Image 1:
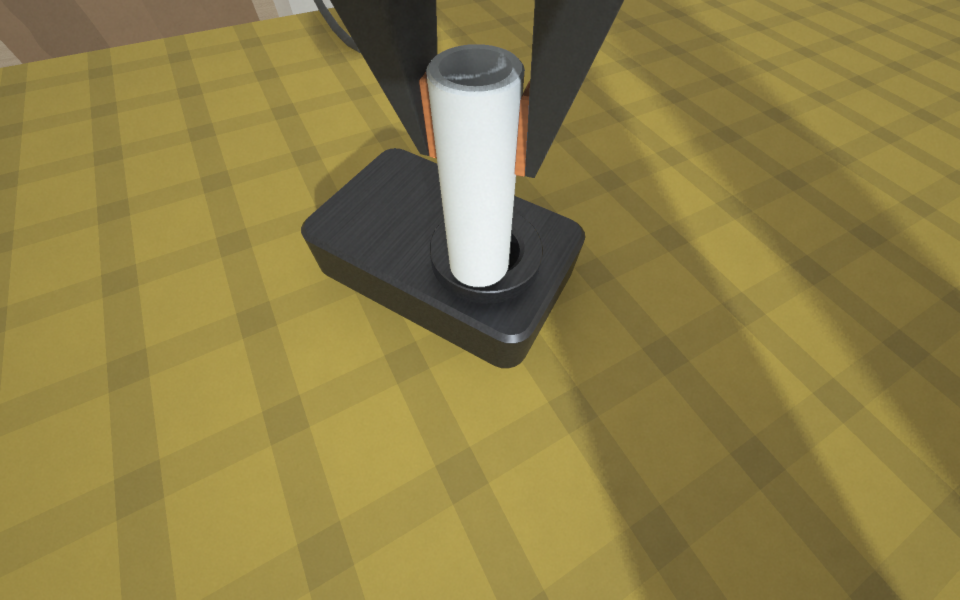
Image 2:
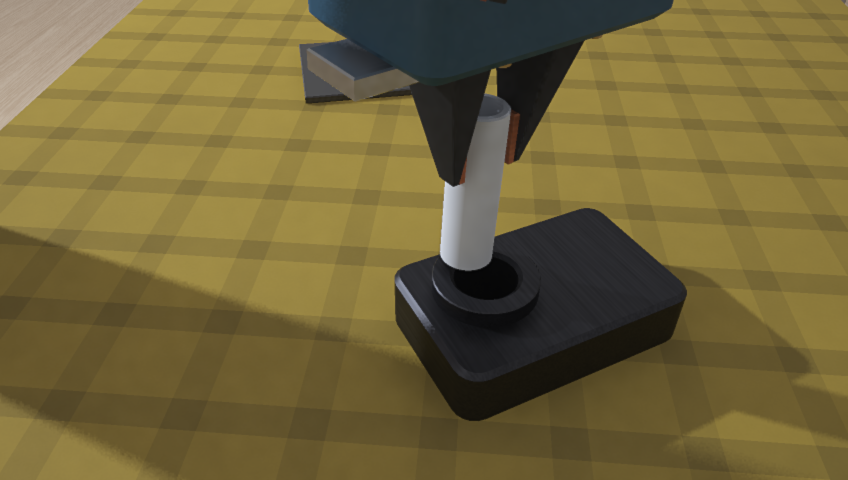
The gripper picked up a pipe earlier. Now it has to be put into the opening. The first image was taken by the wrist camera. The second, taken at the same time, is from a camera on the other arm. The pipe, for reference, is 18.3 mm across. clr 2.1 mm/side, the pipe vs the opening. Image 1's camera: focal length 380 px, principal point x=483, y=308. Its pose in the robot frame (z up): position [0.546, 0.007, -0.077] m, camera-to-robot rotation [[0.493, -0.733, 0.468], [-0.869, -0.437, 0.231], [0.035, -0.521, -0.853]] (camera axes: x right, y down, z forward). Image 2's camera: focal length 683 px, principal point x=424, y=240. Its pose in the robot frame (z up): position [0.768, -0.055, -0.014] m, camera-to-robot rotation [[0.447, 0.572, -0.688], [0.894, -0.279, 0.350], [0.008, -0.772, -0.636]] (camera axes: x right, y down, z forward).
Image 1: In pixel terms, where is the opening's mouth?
x=486, y=245

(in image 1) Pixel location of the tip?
x=479, y=262

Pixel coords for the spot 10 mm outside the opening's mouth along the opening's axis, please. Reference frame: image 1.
x=487, y=224

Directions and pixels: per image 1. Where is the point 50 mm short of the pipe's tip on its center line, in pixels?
x=476, y=106

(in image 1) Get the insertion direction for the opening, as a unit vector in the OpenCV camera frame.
[-0.04, 0.52, 0.85]

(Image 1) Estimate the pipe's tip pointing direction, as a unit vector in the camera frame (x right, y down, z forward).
[0.00, 0.53, 0.85]

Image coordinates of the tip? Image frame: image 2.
x=466, y=253

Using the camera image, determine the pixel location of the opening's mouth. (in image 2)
x=486, y=274

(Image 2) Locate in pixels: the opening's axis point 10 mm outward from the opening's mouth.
x=488, y=252

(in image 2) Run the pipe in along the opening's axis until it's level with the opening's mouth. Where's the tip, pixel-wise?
x=465, y=259

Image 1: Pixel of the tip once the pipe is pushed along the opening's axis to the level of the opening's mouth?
x=478, y=268

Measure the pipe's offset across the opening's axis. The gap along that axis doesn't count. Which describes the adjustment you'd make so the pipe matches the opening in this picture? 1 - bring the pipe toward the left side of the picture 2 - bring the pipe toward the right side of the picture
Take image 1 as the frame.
2

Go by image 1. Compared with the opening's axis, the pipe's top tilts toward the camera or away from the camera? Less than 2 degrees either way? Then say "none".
none

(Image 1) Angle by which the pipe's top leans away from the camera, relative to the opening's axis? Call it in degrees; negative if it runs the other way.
0.6

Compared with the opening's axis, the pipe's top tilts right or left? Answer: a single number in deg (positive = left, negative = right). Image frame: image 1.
2.2

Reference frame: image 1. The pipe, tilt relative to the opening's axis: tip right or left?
Right

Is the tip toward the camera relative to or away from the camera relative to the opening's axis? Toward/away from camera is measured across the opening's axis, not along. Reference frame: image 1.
Toward

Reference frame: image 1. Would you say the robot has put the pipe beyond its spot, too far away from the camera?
No
